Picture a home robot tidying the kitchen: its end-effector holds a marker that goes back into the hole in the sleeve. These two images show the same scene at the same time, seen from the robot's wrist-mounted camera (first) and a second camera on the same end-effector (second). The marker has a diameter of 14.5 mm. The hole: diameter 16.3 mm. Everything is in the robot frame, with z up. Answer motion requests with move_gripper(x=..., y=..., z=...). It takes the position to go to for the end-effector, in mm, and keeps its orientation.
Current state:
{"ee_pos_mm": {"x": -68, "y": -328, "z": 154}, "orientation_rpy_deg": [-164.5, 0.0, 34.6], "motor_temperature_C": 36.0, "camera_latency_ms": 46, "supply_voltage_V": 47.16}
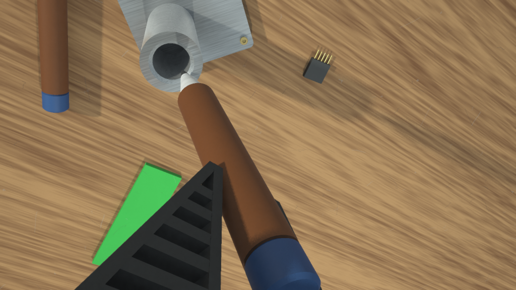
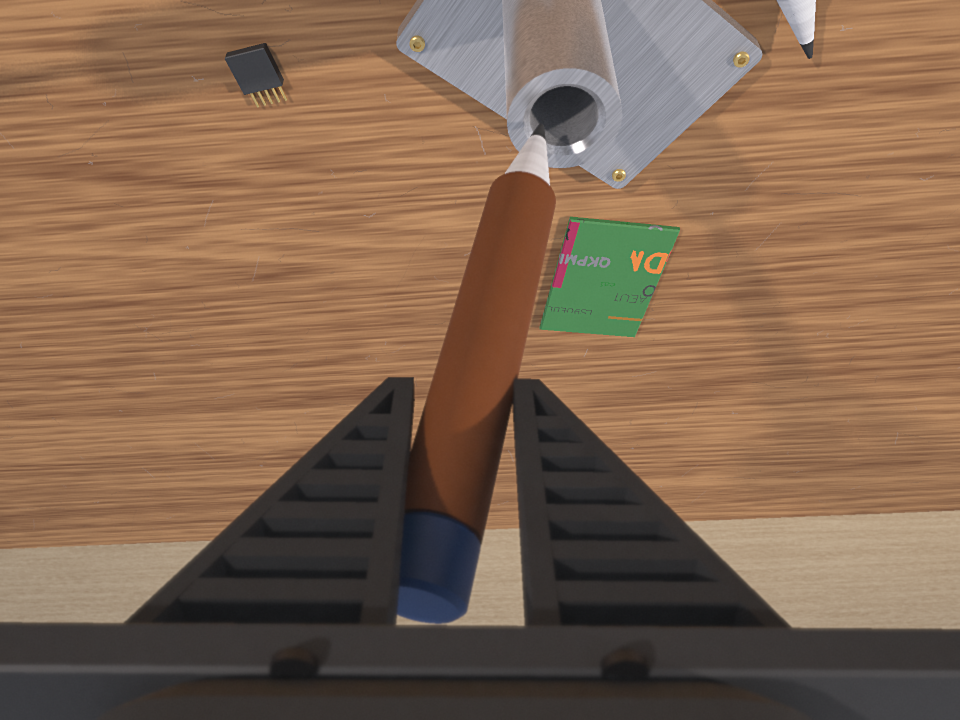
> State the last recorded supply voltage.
47.16 V
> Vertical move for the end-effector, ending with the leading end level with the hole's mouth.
move_gripper(x=-68, y=-328, z=152)
